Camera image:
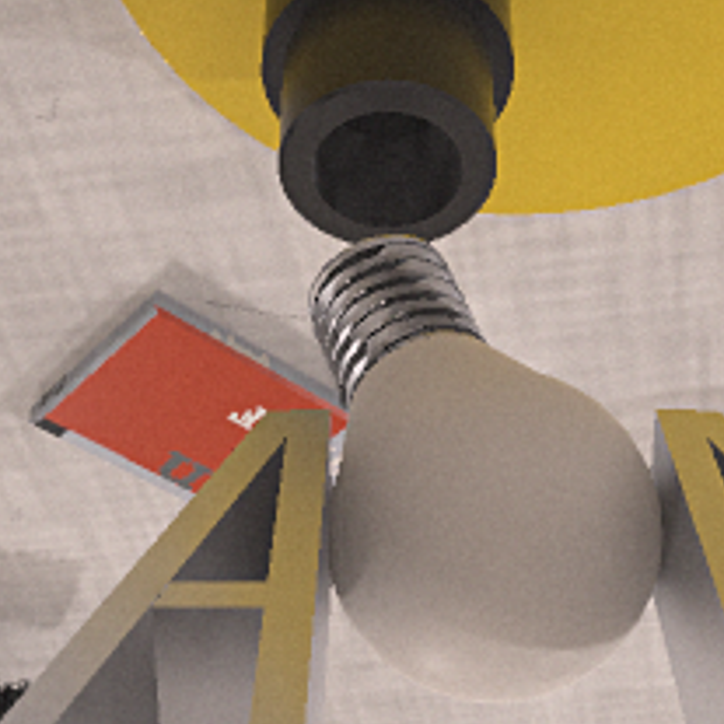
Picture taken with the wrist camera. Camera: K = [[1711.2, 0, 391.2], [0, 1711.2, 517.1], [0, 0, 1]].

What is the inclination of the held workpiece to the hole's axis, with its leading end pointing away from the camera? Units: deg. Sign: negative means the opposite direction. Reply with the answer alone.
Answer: 1
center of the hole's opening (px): [387, 171]
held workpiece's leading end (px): [375, 288]
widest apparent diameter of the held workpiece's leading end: 144 px
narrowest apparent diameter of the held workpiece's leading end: 99 px
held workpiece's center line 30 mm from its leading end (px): [512, 574]
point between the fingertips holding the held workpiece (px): [490, 487]
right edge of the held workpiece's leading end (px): [443, 272]
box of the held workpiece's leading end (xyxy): [306, 231, 443, 341]
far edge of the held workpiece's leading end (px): [375, 338]
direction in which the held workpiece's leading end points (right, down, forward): [-0.32, -0.74, 0.59]
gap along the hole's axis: 14.3 mm
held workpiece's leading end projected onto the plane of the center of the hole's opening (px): [376, 167]
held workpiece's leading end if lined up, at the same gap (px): [387, 291]
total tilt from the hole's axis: 19 deg
